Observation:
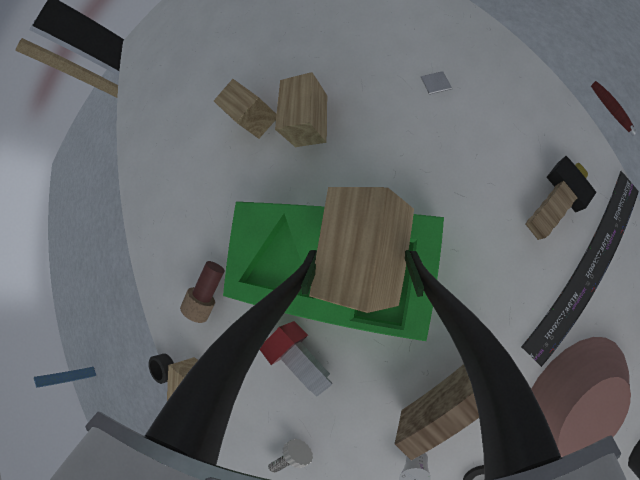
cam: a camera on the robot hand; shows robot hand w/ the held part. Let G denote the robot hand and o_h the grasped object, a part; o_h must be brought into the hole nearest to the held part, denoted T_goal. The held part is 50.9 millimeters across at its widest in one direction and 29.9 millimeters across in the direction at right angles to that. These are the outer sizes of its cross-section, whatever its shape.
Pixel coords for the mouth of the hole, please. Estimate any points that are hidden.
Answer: (383, 281)

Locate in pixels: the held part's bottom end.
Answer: (381, 253)

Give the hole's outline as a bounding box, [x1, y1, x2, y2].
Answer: [352, 236, 413, 326]

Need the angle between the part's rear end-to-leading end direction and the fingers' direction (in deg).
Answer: 38°

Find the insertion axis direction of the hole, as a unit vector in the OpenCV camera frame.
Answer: [0.35, 0.09, 0.93]

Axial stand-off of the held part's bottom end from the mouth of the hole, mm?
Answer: Hard to tell from nearly end-on: probably 15 to 33 mm. A look from the side would help.

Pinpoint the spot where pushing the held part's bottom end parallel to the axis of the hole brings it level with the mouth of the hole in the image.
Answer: (386, 255)

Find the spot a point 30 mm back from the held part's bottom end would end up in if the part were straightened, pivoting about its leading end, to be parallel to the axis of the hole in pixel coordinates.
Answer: (372, 250)

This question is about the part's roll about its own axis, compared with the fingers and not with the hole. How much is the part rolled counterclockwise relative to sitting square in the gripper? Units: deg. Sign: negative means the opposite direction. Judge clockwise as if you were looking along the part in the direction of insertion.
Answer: -10

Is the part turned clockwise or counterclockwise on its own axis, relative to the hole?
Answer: clockwise

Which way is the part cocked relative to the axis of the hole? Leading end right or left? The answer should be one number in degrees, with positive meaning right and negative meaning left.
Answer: 15

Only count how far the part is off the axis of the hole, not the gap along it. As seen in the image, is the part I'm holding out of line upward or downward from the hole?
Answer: upward

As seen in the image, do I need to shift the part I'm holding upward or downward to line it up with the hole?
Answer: downward

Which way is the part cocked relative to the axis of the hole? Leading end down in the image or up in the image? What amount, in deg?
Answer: down, 3°
